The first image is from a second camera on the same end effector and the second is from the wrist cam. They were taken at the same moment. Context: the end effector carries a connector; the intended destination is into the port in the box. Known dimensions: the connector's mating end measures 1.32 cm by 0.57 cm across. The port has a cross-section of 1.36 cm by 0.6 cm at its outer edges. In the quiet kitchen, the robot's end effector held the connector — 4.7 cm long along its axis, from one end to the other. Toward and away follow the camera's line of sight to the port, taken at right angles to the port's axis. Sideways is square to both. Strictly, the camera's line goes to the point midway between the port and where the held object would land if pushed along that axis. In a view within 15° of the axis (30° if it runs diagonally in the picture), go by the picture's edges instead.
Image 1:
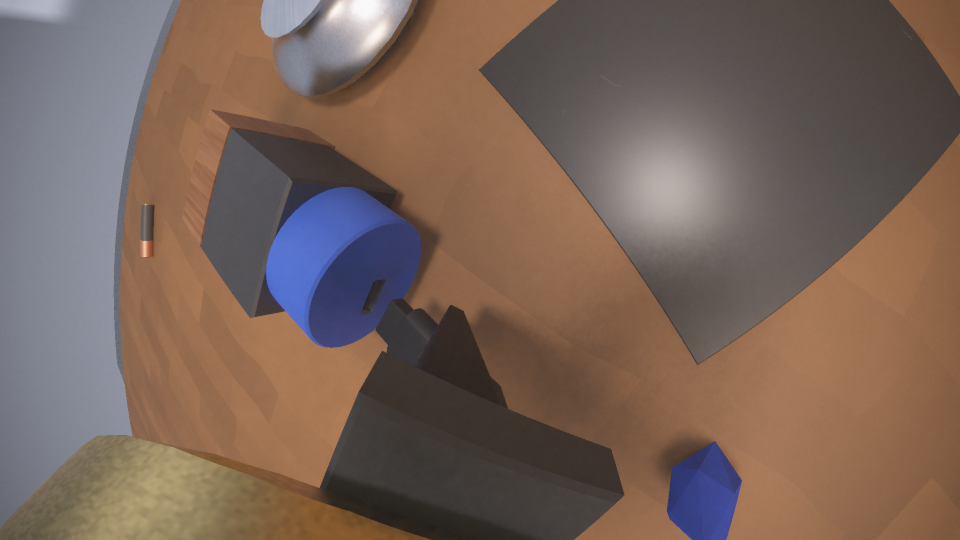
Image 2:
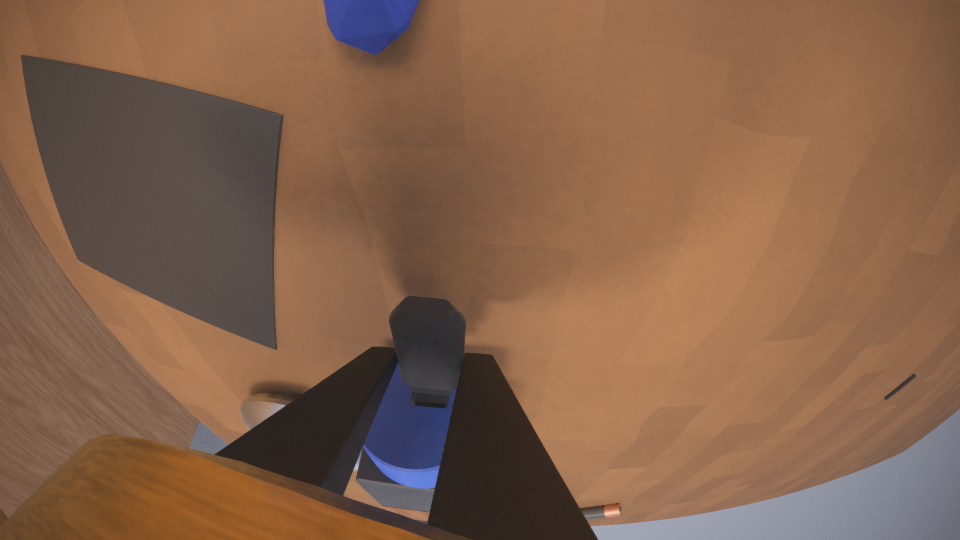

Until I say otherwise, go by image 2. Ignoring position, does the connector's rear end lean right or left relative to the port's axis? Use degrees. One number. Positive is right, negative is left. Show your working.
Tip at (432, 386)
30 mm back along its center line: (428, 342)
If it were straight, that would be at (421, 334)
The difference has a component of 5.1 px right
At about 3.64 px/mm, that's 5.1 / 3.64 = 1.4 mm
Its rear end leans asin(1.4 / 30) = 3° that way, so its tip points left
Answer: +3

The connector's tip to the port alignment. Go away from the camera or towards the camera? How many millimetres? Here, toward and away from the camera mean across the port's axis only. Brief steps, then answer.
Image 2: tip at (432, 386), port at (429, 399)
Image 1: tip at (388, 314), port at (372, 297)
Let g be the gap along the axis, d the offset away from image 2's camera, and s the offset to the right in image 2
s ≈ 2.0 mm
In image 2 it looks 3.9 mm out along the axis: 0.47 g + 0.88 d - 0.01 s = 3.9
In image 1 it looks 7.2 mm out along the axis: 0.87 g + 0.31 d + 0.39 s = 7.2
Solving: g = 7.2 mm, d = 0.6 mm
Answer: Towards, 0.6 mm

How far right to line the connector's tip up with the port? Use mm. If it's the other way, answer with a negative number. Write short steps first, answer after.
Tip at (432, 386), port at (429, 399)
Gap along the axis ≈ 7.2 mm
Pushed straight in, it lands at (434, 396)
Its miss has a component of 5.7 px right
Scale that way ≈ 2.84 px/mm
Offset = 5.7 / 2.84 = 2.0 mm
Answer: -2.0
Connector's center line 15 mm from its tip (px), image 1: (419, 347)
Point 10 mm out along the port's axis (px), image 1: (394, 316)
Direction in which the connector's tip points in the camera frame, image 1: [-0.69, -0.61, 0.39]
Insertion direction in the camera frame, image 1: [-0.77, -0.54, 0.34]
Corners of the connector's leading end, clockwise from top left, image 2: (414, 377), (453, 381), (451, 396), (411, 392)
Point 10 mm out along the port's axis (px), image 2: (426, 385)
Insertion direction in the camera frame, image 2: [0.00, 0.72, 0.69]
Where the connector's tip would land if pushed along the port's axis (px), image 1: (373, 301)

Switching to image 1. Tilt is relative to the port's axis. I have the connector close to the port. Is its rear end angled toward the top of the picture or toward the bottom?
Bottom

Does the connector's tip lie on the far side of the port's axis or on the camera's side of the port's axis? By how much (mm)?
Far side, 2.0 mm
